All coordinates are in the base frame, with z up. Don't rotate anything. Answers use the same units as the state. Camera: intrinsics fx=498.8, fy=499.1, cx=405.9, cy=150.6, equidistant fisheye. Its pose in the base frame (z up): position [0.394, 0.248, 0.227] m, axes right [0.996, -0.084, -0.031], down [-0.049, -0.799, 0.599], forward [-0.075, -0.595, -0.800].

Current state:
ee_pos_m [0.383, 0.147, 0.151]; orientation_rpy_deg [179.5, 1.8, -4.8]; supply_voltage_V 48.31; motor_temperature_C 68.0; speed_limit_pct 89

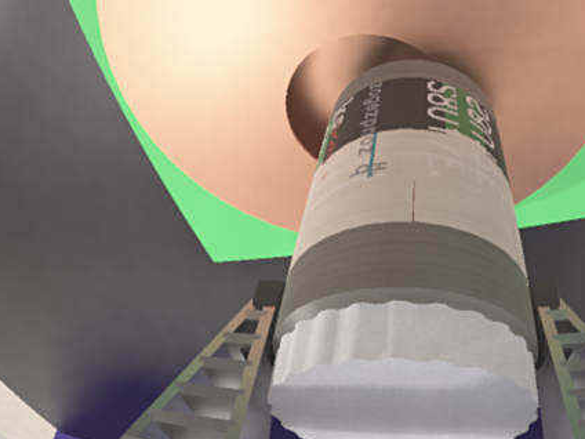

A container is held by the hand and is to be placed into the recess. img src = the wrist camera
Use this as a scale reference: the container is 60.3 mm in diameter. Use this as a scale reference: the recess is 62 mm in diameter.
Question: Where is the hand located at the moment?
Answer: [0.383, 0.147, 0.151]

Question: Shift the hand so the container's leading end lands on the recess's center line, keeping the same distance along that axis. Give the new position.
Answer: [0.368, 0.154, 0.151]

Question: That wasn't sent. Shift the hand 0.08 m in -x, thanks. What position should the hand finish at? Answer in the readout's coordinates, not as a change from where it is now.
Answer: [0.303, 0.147, 0.151]
